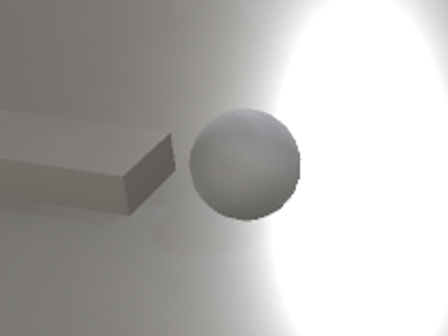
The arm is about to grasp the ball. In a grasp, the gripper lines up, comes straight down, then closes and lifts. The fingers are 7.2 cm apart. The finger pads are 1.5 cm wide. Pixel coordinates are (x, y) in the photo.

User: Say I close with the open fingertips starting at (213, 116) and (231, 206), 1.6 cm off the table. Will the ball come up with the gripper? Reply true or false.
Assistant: true
